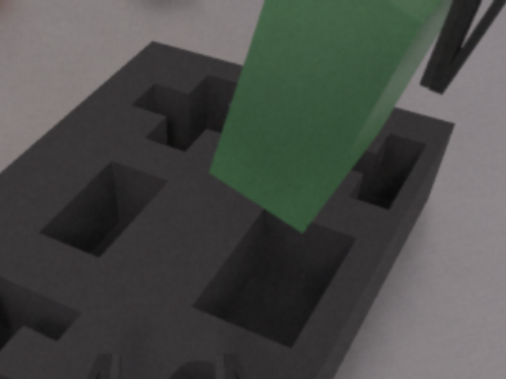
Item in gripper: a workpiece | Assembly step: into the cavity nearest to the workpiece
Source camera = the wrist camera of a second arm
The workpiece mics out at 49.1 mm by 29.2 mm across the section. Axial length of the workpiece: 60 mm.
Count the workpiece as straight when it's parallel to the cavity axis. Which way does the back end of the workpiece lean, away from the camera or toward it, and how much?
Toward the camera, 7 degrees.
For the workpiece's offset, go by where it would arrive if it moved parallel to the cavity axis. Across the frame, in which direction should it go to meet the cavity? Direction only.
left
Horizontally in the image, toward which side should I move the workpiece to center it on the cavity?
The left.
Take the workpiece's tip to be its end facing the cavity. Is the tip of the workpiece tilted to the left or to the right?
The tip is tilted to the left.
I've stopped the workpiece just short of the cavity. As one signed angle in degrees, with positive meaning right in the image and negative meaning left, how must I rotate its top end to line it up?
-14°
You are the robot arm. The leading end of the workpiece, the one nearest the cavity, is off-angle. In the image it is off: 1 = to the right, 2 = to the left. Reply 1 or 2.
2
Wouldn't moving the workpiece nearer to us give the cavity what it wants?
Yes
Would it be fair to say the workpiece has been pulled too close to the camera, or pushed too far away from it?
pushed
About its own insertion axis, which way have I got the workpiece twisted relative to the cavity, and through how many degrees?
Clockwise, through 3 degrees.
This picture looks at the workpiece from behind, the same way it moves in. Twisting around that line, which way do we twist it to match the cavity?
Counterclockwise.
